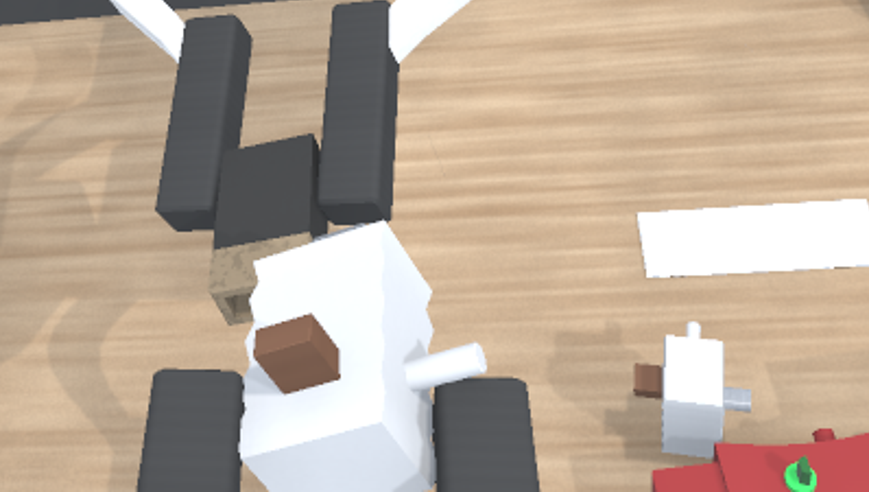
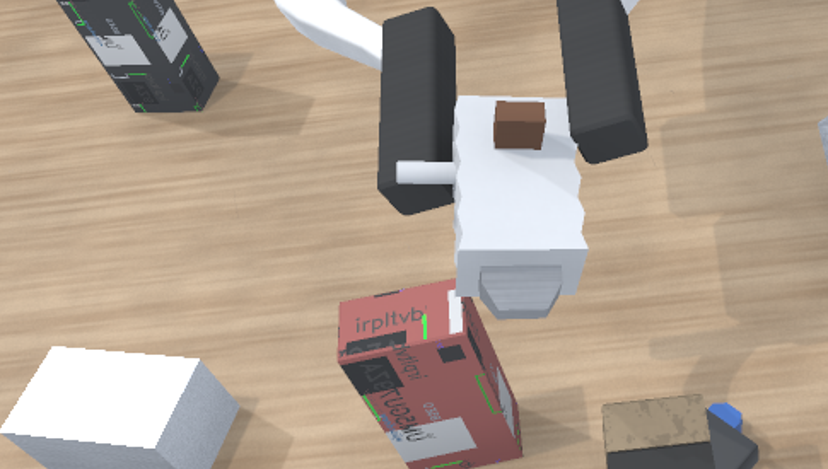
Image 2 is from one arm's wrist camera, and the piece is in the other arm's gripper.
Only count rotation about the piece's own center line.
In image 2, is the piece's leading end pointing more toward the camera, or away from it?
toward

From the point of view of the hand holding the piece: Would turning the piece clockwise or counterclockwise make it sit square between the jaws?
clockwise

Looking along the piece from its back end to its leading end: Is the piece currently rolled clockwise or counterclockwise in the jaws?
counterclockwise
